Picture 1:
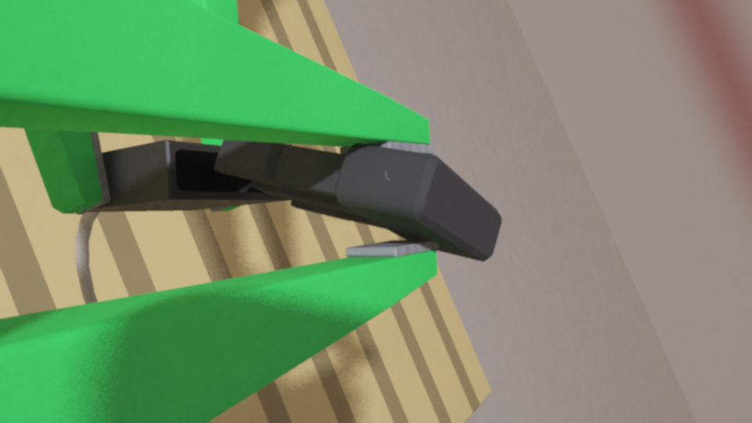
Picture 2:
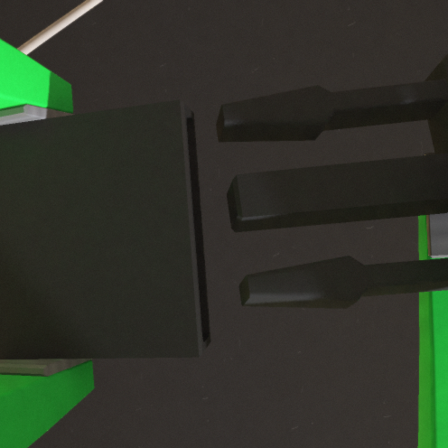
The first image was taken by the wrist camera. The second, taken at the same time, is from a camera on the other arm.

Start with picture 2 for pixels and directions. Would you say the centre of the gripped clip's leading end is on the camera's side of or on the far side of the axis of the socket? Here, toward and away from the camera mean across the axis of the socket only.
far side

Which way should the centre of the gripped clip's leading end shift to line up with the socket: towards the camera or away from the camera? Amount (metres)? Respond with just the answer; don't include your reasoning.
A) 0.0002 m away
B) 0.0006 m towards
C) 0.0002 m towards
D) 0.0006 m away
B

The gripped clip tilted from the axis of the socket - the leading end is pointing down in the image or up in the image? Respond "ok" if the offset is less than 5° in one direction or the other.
ok

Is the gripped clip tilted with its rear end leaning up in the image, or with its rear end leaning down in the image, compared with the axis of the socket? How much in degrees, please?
up, 0.7°

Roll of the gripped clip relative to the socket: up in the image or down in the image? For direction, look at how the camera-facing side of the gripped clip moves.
up

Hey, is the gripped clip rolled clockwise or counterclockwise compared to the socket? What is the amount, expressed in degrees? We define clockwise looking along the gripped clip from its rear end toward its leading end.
clockwise, 16.3°

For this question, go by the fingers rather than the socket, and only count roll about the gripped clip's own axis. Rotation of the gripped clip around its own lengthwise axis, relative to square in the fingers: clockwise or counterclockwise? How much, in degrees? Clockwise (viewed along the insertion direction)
clockwise, 18.2°

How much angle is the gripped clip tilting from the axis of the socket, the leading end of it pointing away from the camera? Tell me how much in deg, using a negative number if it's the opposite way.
-14.5

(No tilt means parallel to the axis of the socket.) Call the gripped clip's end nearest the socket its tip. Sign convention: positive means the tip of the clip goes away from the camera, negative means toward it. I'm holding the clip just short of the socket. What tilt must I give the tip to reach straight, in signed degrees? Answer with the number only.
14.5

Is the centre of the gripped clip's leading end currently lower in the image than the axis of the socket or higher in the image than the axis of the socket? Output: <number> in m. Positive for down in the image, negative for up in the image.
-0.0027

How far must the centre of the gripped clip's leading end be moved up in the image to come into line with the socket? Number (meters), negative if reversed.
-0.0027

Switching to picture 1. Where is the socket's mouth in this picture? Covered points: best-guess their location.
(237, 173)

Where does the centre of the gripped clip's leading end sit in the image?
(264, 174)

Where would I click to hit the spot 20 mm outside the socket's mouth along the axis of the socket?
(321, 161)

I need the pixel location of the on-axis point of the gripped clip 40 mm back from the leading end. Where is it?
(456, 213)

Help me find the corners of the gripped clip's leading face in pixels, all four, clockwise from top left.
(225, 133), (307, 179), (297, 208), (213, 169)

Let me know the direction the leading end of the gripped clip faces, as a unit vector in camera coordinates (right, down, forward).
[-0.83, -0.19, 0.52]

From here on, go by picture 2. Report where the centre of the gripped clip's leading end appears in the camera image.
(231, 204)

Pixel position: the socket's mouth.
(198, 228)

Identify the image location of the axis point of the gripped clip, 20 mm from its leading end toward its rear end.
(395, 188)

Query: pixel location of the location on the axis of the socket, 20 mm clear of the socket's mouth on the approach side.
(368, 214)

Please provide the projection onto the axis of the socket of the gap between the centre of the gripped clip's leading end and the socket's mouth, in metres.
0.0044 m

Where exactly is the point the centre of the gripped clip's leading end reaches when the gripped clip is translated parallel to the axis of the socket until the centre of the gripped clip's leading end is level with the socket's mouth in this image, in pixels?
(197, 207)

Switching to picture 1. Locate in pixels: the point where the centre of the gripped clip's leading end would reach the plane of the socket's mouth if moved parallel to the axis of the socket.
(247, 176)

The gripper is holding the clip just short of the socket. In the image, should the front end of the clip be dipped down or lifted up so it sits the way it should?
down

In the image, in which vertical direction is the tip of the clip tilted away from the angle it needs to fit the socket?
Up

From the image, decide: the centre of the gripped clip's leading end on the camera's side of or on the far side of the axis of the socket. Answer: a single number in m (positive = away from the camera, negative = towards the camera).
+0.0026

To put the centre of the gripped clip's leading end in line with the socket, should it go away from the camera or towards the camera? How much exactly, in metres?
towards, 0.0026 m
